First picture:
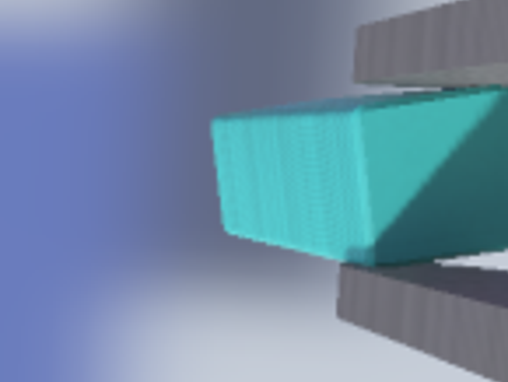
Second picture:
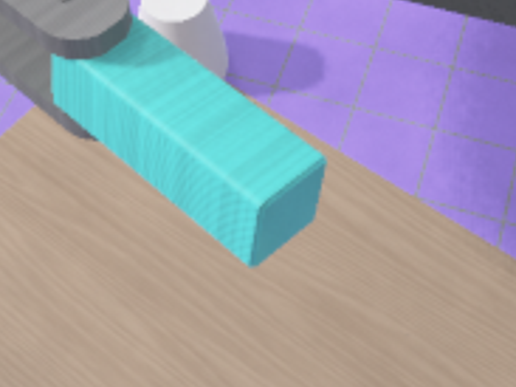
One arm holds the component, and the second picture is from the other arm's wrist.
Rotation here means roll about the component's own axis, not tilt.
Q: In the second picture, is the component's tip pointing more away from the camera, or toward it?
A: toward
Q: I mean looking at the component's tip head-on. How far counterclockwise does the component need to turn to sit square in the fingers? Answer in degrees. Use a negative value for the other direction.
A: 10
